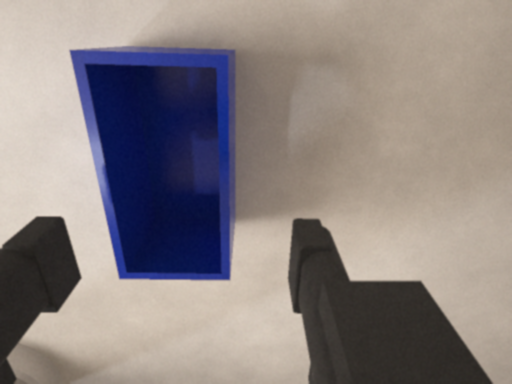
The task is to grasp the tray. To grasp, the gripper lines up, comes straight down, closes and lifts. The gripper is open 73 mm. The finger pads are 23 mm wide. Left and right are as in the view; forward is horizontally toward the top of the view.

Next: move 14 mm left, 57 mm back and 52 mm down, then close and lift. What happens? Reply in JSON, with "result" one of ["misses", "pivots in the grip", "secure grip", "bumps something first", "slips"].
{"result": "misses"}
